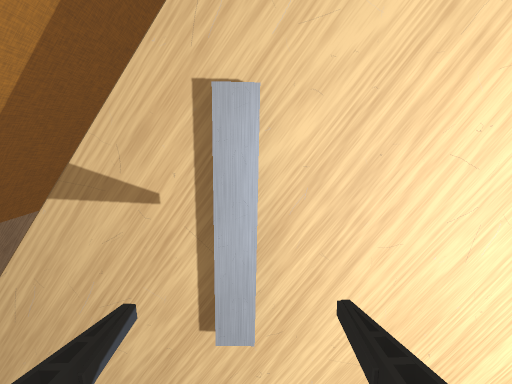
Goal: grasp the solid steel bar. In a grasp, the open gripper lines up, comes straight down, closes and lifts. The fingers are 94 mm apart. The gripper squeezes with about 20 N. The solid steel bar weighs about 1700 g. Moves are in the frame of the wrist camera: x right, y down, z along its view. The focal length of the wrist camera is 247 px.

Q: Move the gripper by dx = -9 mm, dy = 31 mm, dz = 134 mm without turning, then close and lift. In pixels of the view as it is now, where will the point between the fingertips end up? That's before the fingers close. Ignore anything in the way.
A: [237, 276]

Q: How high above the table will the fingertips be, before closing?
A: 7 mm

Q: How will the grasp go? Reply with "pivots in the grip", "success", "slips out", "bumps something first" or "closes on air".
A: pivots in the grip

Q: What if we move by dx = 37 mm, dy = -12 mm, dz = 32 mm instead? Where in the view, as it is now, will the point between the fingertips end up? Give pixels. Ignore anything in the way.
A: [302, 263]

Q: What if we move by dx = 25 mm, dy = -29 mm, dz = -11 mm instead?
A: [292, 253]
